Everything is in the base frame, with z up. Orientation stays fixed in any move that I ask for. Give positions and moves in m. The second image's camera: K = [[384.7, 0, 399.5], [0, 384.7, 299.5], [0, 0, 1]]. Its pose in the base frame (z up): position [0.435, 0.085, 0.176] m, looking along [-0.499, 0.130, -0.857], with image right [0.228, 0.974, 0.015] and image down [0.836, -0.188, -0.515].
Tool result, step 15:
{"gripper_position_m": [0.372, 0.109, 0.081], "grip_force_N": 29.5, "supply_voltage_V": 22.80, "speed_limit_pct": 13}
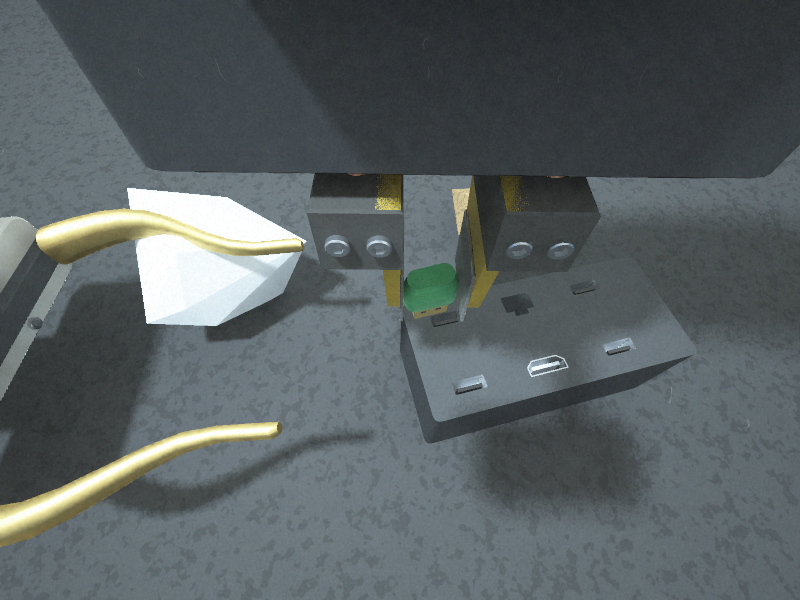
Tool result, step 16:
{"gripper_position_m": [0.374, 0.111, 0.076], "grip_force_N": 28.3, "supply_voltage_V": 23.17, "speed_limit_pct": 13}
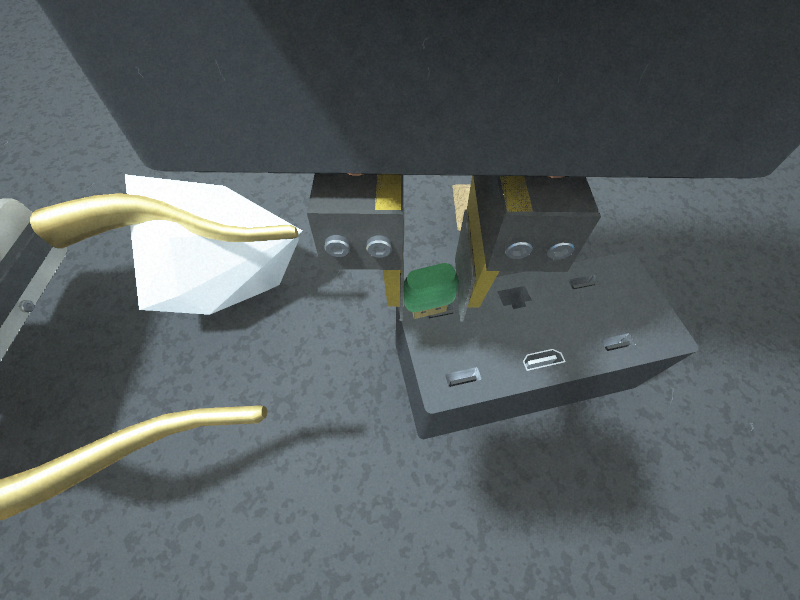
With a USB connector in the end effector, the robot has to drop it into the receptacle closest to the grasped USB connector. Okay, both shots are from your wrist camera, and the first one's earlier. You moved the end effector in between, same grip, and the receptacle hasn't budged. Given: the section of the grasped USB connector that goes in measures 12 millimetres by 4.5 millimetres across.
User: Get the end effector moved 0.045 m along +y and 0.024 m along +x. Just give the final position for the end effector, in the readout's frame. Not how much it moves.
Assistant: [0.398, 0.156, 0.076]
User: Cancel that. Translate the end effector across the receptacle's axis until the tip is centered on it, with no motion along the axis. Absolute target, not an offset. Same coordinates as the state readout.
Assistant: [0.369, 0.119, 0.076]
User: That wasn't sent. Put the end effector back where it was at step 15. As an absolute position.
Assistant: [0.372, 0.109, 0.081]
